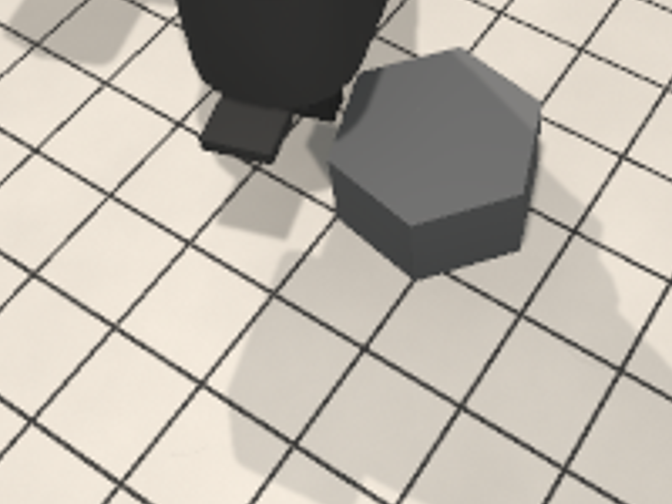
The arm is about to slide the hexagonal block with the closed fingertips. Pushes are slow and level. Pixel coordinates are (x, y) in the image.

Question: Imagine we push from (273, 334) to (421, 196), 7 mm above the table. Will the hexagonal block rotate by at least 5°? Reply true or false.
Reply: false
